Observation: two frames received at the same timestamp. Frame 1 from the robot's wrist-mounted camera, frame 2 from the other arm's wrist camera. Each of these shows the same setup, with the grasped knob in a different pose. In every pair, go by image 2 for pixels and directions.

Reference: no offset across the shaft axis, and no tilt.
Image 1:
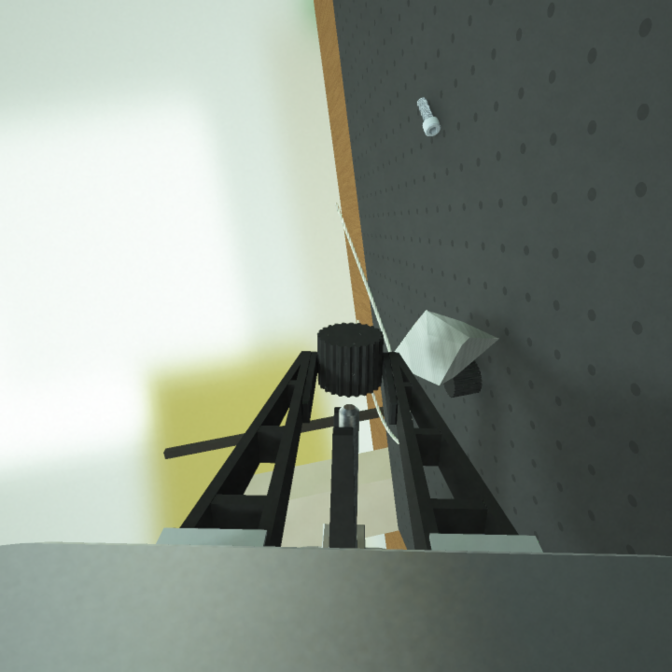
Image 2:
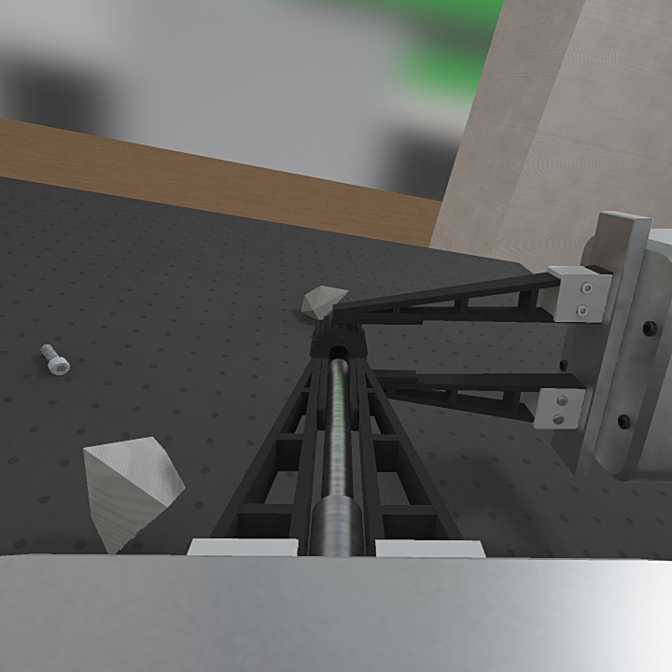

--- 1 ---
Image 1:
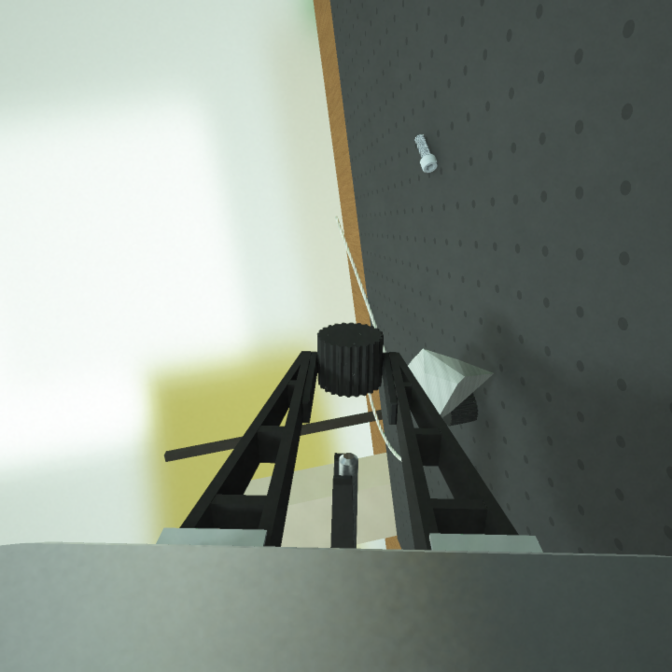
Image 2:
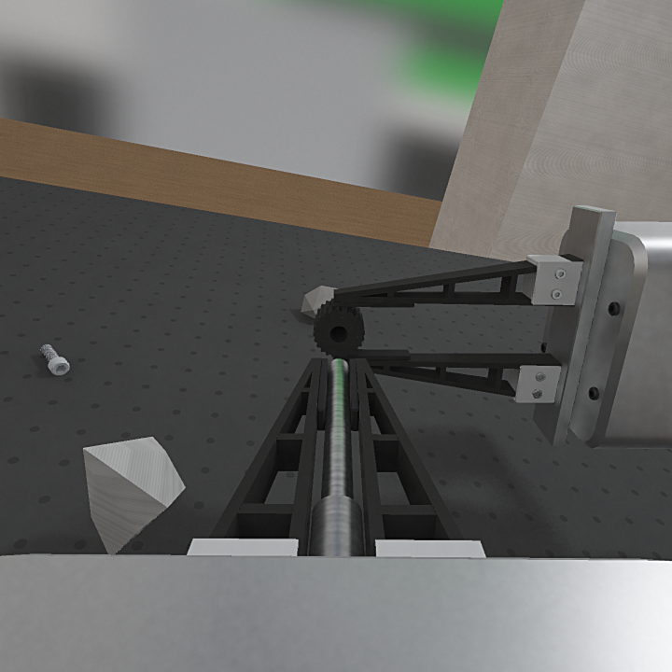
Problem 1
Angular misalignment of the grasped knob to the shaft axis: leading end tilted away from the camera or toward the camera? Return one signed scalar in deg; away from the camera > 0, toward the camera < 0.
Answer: 0
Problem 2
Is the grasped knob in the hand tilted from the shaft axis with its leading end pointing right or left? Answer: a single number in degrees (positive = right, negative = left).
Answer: 0
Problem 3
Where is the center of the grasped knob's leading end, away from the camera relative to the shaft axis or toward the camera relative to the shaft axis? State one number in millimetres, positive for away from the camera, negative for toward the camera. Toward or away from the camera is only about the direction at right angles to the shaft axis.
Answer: 0
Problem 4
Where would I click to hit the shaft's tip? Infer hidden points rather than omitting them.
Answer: [338, 366]
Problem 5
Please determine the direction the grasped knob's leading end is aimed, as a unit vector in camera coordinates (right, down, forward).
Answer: [0.00, 0.36, -0.93]

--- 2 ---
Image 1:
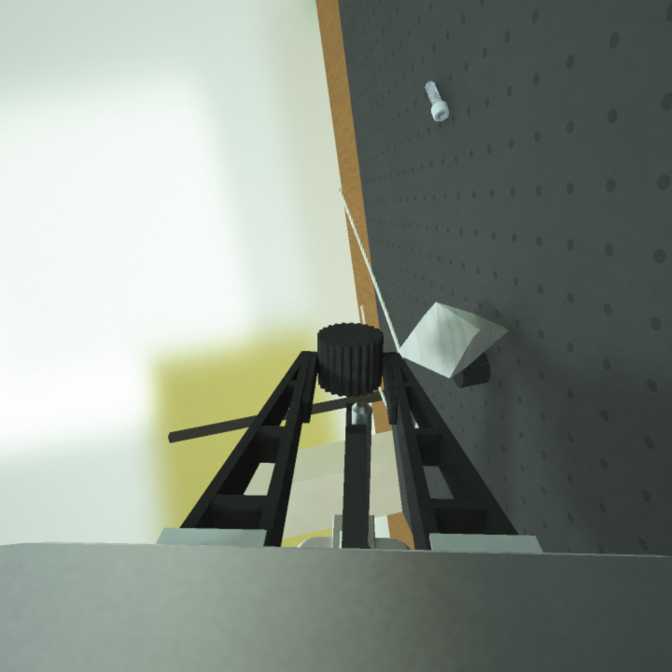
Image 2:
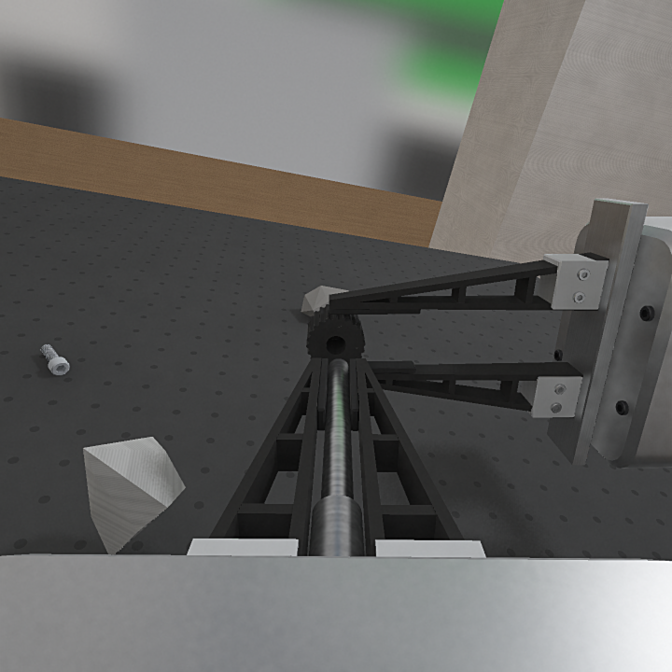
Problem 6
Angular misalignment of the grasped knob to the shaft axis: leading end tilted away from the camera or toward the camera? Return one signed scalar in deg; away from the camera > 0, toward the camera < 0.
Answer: 0
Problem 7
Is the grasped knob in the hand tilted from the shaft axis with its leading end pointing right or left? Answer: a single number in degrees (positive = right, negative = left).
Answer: 2
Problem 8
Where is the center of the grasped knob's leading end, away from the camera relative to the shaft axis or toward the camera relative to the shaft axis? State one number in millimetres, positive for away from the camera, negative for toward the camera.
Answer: -4
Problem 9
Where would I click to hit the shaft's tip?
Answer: [338, 366]
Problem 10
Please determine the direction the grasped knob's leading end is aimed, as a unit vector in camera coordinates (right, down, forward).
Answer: [0.04, 0.36, -0.93]

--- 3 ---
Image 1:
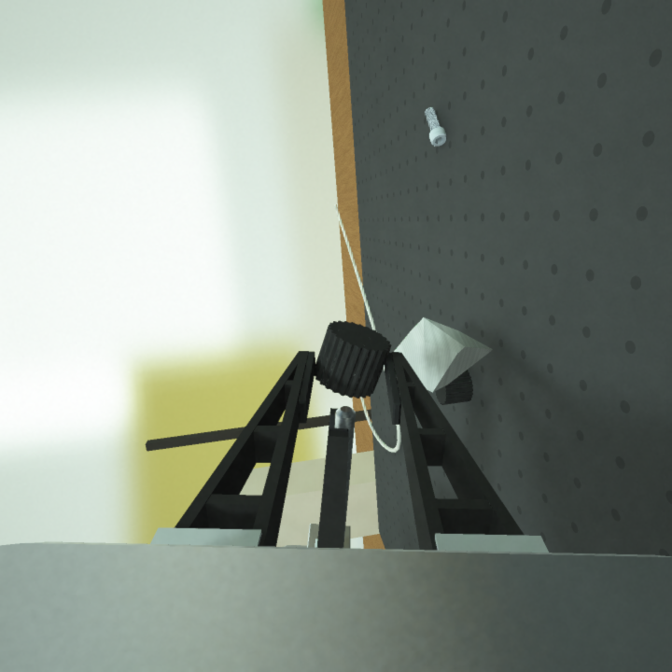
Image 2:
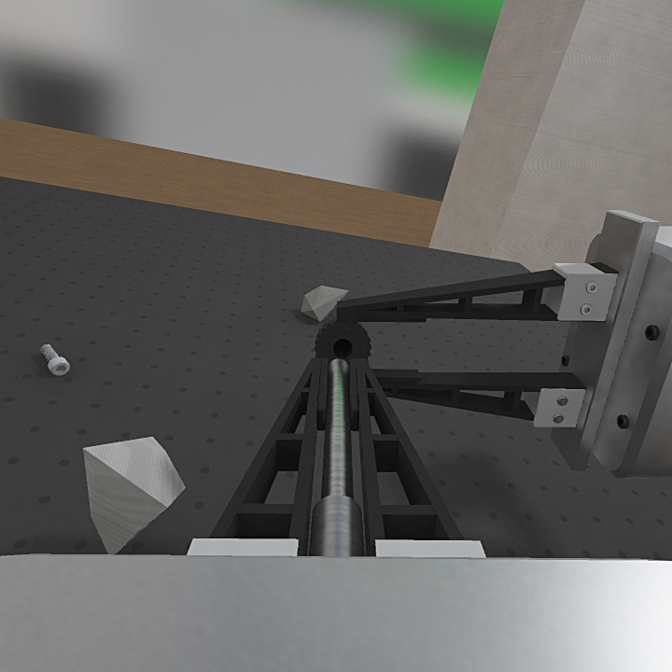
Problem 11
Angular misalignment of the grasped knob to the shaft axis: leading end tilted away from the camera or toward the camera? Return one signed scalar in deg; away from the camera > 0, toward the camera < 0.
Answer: -14
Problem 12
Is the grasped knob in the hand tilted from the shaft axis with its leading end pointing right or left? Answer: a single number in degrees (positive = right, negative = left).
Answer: 1
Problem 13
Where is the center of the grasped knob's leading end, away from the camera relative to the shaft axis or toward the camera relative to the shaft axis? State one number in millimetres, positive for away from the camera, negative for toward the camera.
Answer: -2
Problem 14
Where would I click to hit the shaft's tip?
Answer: [338, 366]
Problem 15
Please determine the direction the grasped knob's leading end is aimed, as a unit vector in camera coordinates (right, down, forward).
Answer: [0.02, 0.13, -0.99]
